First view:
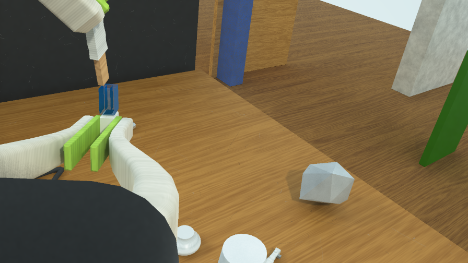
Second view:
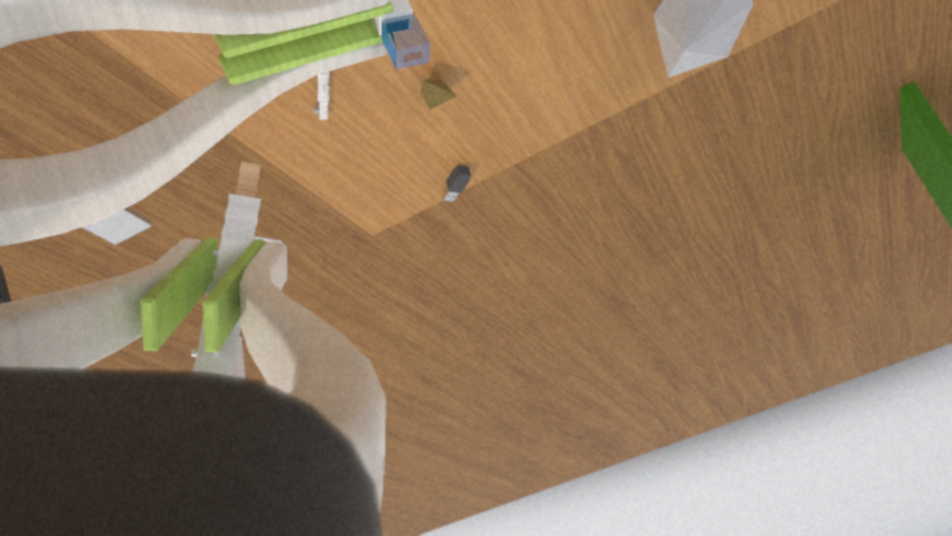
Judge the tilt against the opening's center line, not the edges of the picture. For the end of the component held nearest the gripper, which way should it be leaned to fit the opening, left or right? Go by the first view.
right
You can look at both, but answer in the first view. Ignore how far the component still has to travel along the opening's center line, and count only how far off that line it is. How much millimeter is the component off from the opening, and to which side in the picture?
1.3 mm to the left
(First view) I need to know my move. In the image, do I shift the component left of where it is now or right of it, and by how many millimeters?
Right of it, 1.3 mm
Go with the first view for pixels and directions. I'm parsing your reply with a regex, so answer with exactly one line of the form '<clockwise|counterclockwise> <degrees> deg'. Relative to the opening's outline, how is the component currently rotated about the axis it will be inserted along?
clockwise 12 deg
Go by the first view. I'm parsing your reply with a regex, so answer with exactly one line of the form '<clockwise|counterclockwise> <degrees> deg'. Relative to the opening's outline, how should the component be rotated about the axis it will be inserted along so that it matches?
counterclockwise 12 deg
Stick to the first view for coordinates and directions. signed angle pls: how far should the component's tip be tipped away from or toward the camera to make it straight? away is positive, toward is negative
-21°
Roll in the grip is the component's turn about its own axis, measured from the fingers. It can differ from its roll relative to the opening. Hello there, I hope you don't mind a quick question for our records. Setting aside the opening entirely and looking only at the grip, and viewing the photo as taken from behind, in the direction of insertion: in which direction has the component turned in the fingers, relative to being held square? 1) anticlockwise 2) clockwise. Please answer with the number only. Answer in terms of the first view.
2
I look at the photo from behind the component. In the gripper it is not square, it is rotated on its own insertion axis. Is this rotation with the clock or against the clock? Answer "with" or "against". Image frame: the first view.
with
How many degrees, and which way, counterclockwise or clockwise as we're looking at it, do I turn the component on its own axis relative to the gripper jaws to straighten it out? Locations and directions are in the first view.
12 degrees counterclockwise
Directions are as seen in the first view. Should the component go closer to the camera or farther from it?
Farther
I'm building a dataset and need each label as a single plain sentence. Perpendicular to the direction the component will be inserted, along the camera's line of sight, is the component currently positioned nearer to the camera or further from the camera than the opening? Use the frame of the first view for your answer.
It is positioned nearer to the camera.
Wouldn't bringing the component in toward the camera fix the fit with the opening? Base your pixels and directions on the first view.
No
